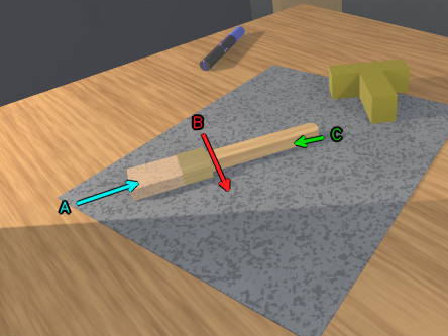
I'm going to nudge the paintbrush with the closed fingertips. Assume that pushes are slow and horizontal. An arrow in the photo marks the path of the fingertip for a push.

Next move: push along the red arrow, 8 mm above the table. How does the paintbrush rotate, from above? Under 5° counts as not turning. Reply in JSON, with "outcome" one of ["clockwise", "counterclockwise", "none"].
{"outcome": "counterclockwise"}
